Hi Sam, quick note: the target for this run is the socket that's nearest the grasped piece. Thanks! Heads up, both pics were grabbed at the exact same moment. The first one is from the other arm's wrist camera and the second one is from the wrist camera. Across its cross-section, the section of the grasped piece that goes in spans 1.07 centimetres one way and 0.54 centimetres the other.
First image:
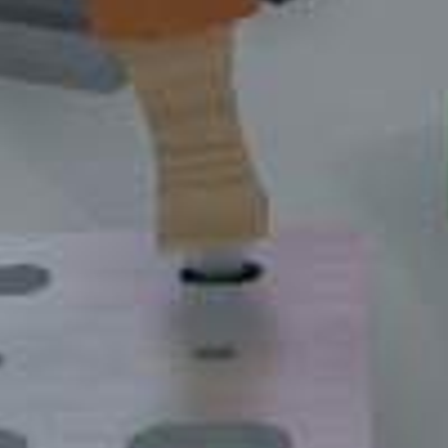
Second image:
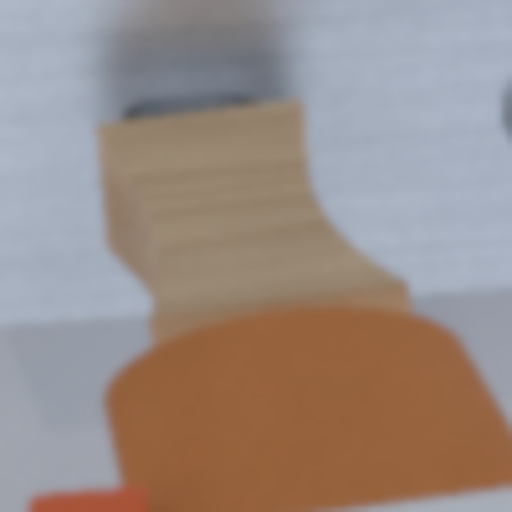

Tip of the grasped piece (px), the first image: (221, 268)
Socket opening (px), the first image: (220, 273)
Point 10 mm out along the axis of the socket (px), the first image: (217, 208)
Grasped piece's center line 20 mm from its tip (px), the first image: (197, 142)
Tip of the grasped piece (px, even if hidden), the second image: (192, 140)
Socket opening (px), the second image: (193, 134)
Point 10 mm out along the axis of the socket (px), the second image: (198, 196)
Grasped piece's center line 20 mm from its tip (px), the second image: (235, 250)
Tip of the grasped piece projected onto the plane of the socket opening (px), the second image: (191, 137)
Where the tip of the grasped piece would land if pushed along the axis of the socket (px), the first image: (221, 272)

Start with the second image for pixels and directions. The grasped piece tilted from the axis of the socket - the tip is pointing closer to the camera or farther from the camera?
Farther

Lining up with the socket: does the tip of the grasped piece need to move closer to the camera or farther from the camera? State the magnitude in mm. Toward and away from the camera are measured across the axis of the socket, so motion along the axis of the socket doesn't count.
0.2 mm closer

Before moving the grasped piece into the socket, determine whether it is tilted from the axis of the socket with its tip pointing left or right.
Left
